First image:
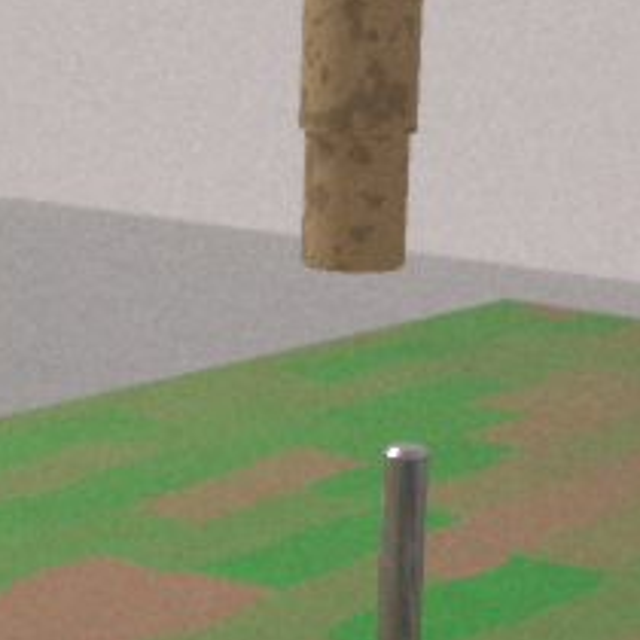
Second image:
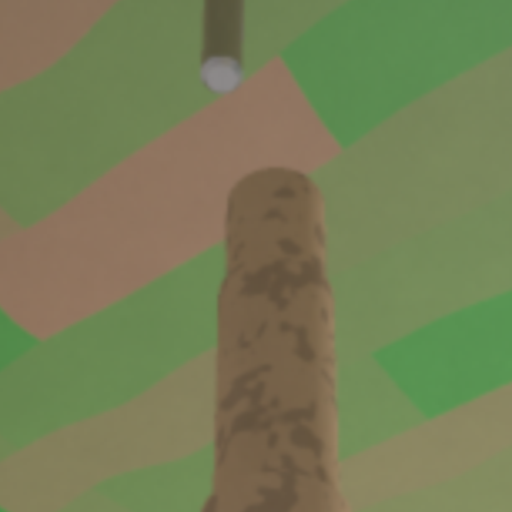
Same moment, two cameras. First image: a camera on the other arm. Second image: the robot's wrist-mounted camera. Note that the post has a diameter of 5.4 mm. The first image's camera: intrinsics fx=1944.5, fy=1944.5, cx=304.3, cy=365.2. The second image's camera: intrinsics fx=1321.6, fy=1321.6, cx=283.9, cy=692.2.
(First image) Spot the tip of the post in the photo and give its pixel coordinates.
(406, 446)
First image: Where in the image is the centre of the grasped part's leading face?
(352, 264)
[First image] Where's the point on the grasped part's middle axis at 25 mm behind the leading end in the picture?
(361, 43)
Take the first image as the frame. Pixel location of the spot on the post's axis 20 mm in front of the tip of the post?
(414, 277)
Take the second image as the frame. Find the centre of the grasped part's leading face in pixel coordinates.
(275, 206)
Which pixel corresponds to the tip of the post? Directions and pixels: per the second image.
(221, 79)
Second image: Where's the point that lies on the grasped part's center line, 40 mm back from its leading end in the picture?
(276, 468)
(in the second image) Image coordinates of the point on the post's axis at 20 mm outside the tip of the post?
(218, 187)
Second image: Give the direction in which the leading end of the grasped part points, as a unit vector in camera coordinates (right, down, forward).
[0.00, -0.88, 0.48]
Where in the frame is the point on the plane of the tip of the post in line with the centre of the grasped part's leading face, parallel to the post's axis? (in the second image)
(275, 91)
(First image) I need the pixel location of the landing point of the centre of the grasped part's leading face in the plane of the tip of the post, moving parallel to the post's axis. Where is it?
(345, 445)
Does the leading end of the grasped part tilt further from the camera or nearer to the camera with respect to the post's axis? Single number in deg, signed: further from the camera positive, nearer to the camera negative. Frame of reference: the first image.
0
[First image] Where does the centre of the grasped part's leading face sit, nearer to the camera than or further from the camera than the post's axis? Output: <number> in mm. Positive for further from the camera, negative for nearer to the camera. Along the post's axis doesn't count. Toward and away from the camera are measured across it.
-0.7
